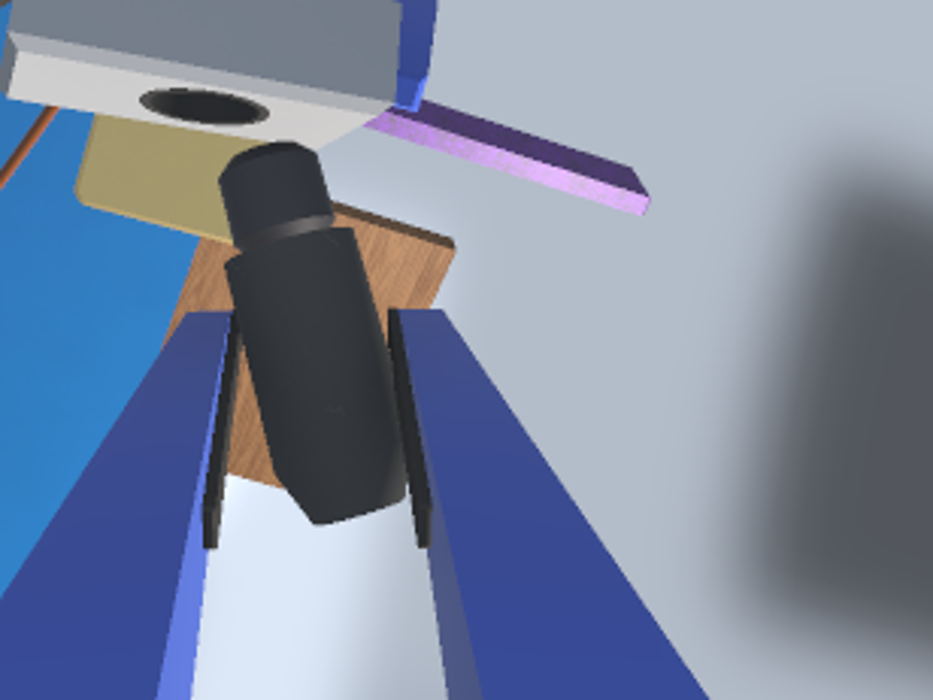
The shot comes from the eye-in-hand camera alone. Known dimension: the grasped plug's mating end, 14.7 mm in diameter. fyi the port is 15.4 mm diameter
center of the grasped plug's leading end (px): [264, 153]
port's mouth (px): [204, 107]
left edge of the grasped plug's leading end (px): [229, 161]
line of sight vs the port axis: 75 deg
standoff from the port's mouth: 3.9 mm
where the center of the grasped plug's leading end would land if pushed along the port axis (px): [266, 127]

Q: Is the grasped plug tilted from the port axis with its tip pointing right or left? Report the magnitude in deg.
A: 20 deg left

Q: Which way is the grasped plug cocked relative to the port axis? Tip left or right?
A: left

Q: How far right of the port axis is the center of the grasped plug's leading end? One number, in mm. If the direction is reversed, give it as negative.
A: 9.0

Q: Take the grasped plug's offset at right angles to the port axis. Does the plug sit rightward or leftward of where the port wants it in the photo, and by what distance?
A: Rightward, 9.0 mm

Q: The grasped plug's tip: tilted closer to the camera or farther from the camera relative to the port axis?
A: farther

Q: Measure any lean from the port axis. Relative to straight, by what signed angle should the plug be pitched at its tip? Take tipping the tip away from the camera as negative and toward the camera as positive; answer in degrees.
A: +4°

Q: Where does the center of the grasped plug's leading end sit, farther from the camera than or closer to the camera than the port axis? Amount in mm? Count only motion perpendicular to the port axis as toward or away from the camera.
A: 7.2 mm farther

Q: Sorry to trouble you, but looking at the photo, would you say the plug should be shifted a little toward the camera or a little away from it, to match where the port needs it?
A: toward
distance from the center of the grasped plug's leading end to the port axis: 11.5 mm
